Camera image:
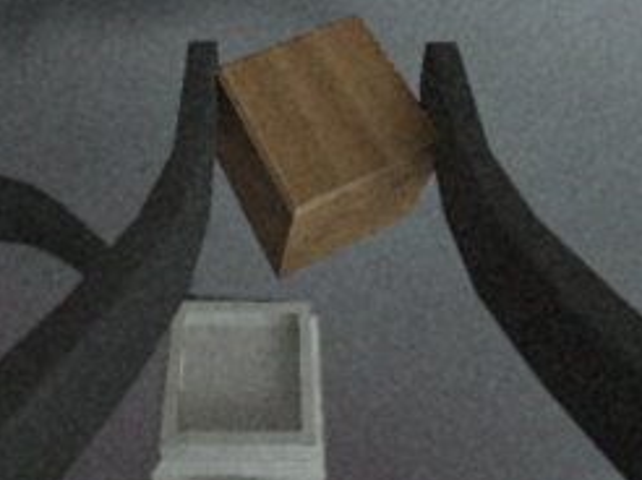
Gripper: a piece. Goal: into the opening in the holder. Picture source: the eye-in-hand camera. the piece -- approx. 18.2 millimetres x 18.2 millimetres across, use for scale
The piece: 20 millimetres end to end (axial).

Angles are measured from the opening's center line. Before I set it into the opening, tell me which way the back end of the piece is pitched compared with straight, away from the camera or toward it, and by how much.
Toward the camera by 16°
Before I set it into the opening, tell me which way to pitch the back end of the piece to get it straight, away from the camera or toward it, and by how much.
Away from the camera by 16°
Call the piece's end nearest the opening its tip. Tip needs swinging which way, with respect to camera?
Toward the camera.
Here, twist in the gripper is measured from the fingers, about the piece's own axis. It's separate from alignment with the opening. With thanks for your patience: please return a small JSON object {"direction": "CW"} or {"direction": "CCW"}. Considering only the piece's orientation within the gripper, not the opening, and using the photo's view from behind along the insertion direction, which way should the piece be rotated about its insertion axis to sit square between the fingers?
{"direction": "CW"}
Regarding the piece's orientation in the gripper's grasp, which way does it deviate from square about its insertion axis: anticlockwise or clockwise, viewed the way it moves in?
Anticlockwise
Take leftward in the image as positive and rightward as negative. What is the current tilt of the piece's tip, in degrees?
4°
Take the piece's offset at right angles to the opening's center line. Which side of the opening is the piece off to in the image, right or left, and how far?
Right, 9.4 mm
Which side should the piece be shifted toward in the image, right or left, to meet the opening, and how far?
Left, 9.4 mm
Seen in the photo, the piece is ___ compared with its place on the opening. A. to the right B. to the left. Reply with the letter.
A
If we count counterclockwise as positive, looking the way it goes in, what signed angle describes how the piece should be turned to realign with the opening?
-28°
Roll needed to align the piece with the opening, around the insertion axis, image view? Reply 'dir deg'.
cw 28
